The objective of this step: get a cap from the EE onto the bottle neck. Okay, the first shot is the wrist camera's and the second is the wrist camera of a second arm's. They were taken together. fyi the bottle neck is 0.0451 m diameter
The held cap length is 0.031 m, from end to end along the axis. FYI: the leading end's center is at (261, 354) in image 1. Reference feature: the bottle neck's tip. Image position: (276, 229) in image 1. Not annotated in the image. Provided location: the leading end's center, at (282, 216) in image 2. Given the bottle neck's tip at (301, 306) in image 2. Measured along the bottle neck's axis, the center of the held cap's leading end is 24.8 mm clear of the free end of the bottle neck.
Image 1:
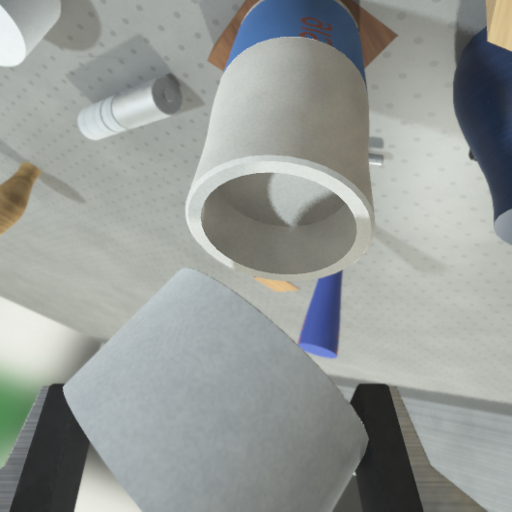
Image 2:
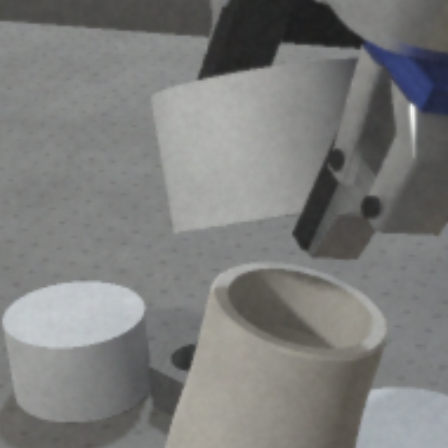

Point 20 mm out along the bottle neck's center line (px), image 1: (267, 305)
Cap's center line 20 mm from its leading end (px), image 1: (196, 437)
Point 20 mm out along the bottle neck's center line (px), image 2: (321, 234)
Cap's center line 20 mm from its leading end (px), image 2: (268, 127)
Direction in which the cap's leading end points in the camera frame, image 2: [0.16, 0.97, 0.18]
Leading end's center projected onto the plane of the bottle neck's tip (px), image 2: (258, 308)
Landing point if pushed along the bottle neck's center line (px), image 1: (272, 258)
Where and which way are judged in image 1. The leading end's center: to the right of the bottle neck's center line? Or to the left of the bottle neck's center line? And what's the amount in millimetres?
0.0 mm
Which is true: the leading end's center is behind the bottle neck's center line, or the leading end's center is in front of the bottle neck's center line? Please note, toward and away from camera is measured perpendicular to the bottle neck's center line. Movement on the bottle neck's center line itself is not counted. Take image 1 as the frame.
Behind
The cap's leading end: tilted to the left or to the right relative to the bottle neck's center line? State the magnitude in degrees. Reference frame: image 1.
32° right
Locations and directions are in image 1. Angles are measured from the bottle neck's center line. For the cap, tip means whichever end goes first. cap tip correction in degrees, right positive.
-32
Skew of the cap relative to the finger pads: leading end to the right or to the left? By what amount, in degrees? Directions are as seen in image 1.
41° right
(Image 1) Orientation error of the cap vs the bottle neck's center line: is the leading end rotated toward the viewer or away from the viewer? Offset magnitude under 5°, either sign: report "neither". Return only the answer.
Toward
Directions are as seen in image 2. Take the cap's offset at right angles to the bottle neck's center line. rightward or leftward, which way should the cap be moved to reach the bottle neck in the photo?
rightward
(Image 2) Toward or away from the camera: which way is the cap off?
Toward the camera
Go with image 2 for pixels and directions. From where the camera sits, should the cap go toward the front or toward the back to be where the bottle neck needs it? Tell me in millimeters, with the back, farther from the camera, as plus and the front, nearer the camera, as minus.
+6.6 mm
